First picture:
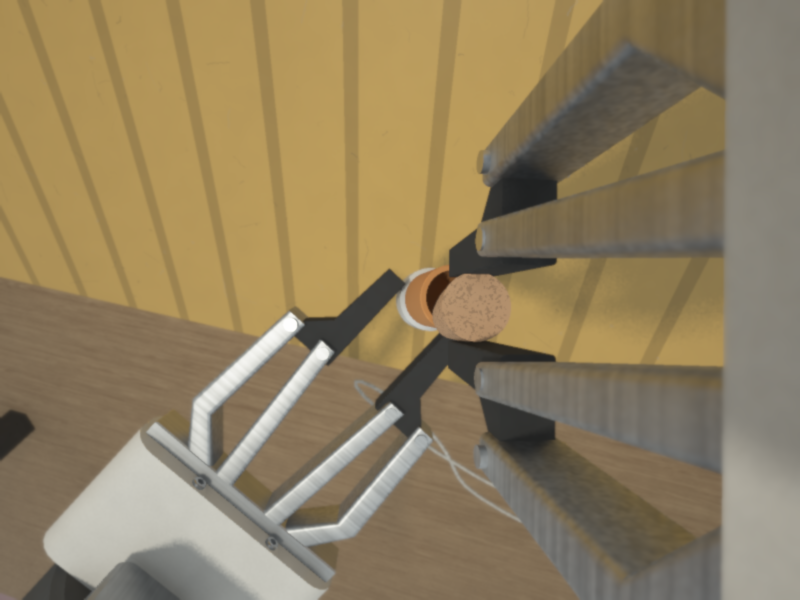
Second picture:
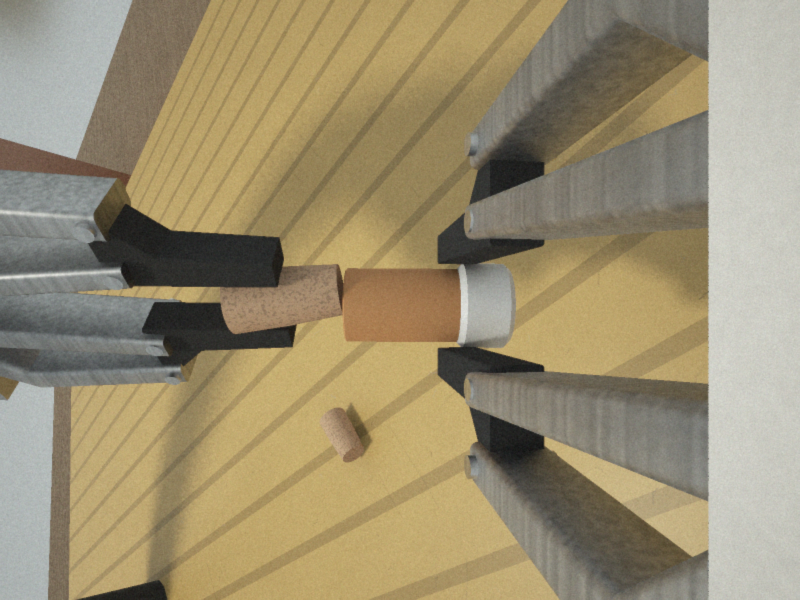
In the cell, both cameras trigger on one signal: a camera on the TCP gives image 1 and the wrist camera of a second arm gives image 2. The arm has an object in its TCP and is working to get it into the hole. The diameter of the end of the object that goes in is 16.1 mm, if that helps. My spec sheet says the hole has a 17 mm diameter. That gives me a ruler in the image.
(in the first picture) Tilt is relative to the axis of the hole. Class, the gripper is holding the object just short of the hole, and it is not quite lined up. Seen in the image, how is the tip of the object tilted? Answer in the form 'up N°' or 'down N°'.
down 6°
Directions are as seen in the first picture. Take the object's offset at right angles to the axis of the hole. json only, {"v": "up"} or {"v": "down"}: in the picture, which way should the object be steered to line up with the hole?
{"v": "up"}
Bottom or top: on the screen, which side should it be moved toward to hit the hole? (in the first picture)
top
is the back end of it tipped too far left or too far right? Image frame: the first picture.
left
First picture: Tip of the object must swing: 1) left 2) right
1
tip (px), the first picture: [455, 316]
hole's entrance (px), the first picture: [453, 297]
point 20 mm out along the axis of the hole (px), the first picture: [472, 296]
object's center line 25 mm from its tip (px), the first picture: [472, 308]
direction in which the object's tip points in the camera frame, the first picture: [-0.07, 0.10, 0.99]
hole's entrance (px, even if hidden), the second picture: [346, 304]
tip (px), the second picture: [341, 289]
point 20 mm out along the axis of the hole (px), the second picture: [274, 304]
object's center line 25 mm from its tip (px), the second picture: [249, 300]
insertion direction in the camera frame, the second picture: [1.00, 0.01, 0.01]
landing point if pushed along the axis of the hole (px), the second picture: [344, 289]
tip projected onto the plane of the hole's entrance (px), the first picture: [454, 316]
